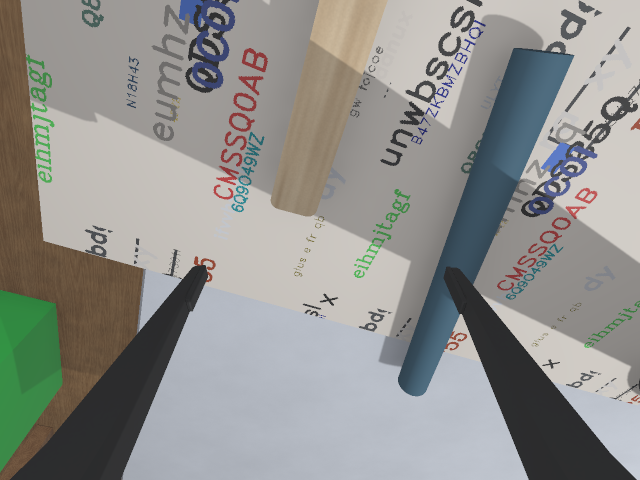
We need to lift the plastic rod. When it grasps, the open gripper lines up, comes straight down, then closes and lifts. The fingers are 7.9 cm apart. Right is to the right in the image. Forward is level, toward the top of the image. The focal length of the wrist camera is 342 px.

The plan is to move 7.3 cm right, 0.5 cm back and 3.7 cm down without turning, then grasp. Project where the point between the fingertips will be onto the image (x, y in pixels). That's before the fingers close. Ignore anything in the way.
[495, 227]

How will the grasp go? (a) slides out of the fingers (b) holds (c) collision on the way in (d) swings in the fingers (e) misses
e
